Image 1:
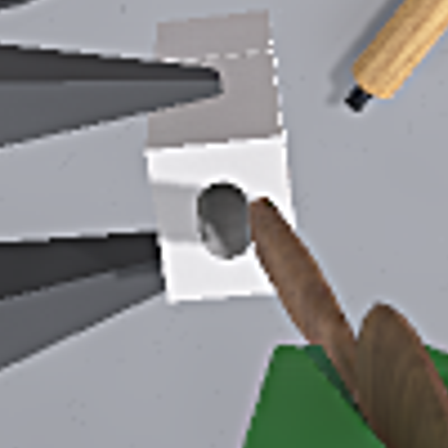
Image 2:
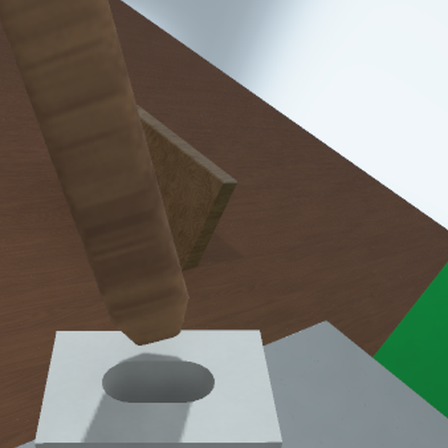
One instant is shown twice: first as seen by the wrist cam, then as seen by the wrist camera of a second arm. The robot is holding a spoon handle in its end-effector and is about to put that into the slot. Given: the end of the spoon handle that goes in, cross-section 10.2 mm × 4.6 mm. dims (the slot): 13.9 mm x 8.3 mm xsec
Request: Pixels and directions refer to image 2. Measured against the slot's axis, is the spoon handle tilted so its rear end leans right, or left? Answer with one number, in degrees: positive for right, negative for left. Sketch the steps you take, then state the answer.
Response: Leading end at x=157, y=336
30 mm back along its center line: x=72, y=68
If it were straight, that would be at x=156, y=61
The difference has a component of 86.8 px left
At about 10.47 px/mm, that's 86.8 / 10.47 = 8.3 mm
Its rear end leans asin(8.3 / 30) = 16° that way, so its leading end points right
Final answer: -16
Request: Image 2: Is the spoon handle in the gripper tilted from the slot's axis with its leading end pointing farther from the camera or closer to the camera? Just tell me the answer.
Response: Closer
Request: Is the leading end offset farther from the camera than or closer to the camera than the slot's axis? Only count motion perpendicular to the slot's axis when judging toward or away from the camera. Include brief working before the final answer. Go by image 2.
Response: Image 2: leading end at x=157, y=336, slot at x=158, y=381
Image 1: leading end at x=261, y=224, slot at x=224, y=221
Let g be the gap along the axis, d the offset away from image 2's camera, and s the offset to the right in image 2
s ≈ 0.0 mm
In image 2 it looks 5.6 mm out along the axis: 0.79 g + 0.62 d = 5.6
In image 1 it looks 5.9 mm across the axis (right is positive): 0.99 d + 0.11 s = 5.9
Solving: g = 2.4 mm, d = 6.0 mm
Final answer: Farther
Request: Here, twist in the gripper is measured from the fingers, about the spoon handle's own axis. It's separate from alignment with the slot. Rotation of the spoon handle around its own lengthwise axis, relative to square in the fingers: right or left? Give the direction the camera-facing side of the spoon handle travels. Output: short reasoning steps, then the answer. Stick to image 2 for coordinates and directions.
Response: Across its leading end, its midline runs from x=134, y=342 to x=180, y=330
Square in the fingers, that would run from x=135, y=340 to x=180, y=332
So it's rolled about 8° right
Final answer: Right
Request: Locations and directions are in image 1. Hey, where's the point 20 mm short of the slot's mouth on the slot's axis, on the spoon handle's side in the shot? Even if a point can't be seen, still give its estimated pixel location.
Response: x=225, y=284
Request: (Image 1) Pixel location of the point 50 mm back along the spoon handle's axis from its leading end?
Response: x=311, y=301
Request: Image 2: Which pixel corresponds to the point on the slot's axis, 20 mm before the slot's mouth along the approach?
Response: x=157, y=222
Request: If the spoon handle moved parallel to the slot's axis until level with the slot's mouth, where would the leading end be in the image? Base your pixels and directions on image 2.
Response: x=157, y=352
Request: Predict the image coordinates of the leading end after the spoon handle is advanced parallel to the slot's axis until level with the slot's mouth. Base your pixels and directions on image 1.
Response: x=261, y=217
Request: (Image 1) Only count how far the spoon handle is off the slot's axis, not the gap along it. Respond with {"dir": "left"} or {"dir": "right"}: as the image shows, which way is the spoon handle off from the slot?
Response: {"dir": "right"}
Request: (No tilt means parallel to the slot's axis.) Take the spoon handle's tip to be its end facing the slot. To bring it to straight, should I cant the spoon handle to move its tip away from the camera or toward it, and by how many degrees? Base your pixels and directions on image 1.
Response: Tip toward the camera, 17°
